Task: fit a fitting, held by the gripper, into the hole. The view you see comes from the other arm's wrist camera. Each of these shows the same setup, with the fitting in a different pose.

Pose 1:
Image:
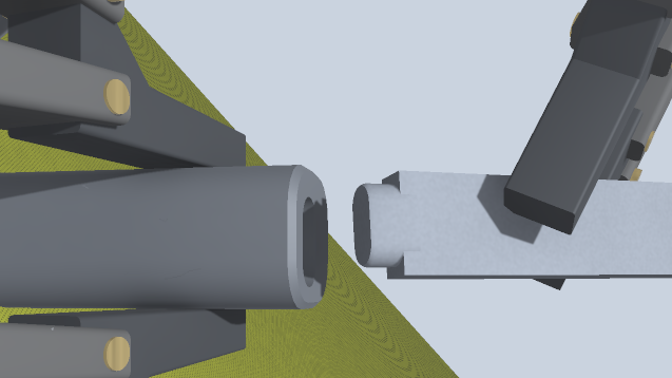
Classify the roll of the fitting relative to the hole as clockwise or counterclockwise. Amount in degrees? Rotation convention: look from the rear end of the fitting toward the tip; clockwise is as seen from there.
clockwise, 5°
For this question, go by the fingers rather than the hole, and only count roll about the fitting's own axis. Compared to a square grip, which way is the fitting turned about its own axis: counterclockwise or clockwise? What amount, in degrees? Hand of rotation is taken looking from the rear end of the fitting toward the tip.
counterclockwise, 22°
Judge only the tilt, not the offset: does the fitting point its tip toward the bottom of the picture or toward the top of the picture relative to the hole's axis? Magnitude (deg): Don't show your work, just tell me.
up, 1°
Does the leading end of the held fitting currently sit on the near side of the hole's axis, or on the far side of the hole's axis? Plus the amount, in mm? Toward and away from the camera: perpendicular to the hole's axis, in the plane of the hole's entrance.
near side, 1.2 mm
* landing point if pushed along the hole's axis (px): (307, 226)

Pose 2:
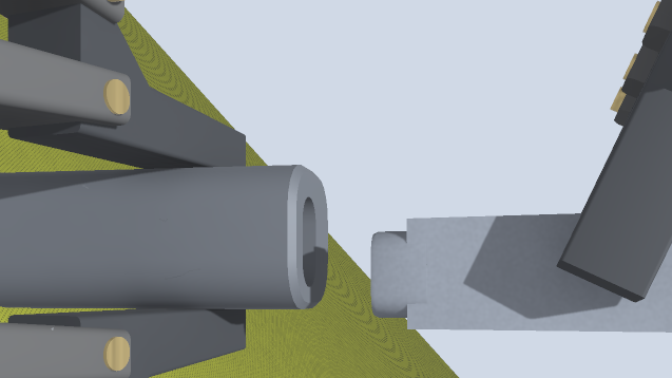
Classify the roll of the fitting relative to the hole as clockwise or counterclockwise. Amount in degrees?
clockwise, 1°
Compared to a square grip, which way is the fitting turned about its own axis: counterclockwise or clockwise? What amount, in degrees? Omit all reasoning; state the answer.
counterclockwise, 5°
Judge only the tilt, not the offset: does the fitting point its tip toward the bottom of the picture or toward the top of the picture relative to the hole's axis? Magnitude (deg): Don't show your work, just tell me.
0°
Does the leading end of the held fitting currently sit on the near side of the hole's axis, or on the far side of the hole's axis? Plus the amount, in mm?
near side, 2.7 mm
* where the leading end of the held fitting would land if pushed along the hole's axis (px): (305, 274)

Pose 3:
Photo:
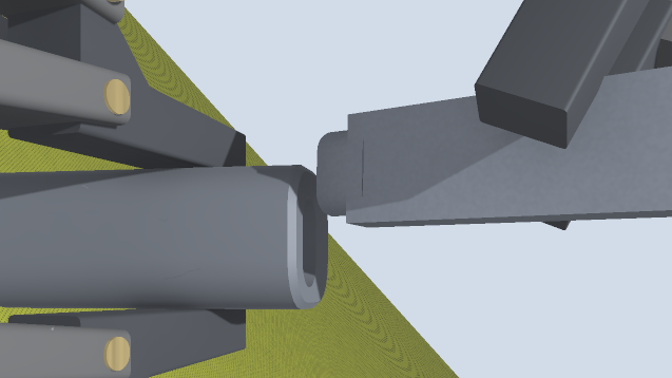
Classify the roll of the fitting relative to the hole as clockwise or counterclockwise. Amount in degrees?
clockwise, 2°
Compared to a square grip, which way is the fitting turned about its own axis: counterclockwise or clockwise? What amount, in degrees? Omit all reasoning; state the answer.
counterclockwise, 25°
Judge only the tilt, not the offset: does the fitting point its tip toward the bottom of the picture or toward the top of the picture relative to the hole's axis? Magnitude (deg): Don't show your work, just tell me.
down, 2°
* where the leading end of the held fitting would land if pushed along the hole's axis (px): (308, 175)

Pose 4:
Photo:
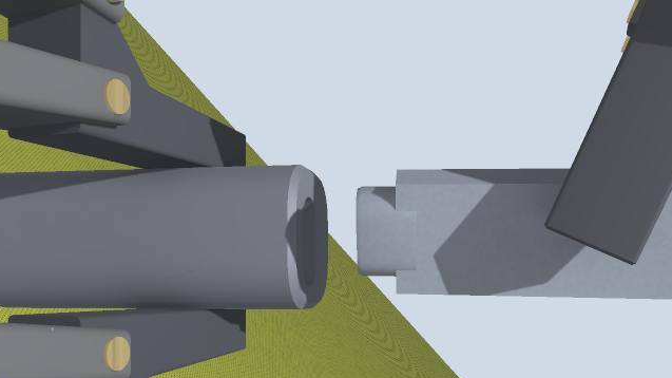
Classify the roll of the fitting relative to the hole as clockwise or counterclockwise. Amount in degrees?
counterclockwise, 27°
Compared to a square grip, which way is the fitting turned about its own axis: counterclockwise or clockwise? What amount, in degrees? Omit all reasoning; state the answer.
counterclockwise, 27°
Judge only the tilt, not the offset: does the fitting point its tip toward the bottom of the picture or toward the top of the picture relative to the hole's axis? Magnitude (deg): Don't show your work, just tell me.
up, 1°
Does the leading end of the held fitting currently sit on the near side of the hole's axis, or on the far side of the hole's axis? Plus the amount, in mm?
near side, 11.3 mm
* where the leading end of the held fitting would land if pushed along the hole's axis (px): (290, 232)

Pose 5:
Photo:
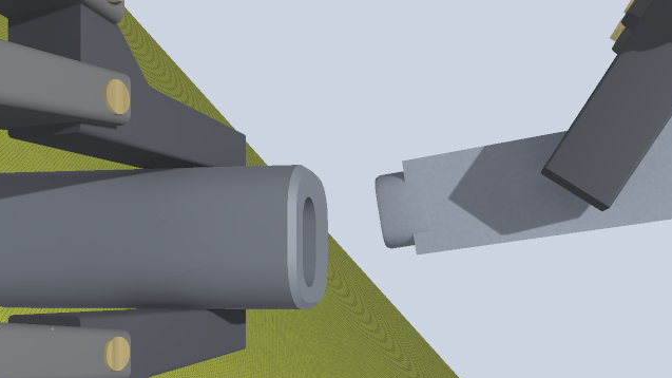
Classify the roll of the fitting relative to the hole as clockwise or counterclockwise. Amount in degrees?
counterclockwise, 7°
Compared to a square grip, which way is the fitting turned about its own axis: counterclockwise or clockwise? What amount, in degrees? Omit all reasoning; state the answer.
counterclockwise, 6°
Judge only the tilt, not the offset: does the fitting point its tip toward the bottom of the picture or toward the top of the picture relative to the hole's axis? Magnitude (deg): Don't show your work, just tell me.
down, 8°
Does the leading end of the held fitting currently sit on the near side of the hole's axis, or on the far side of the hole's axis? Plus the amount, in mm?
far side, 17.2 mm
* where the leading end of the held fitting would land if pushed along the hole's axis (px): (332, 213)
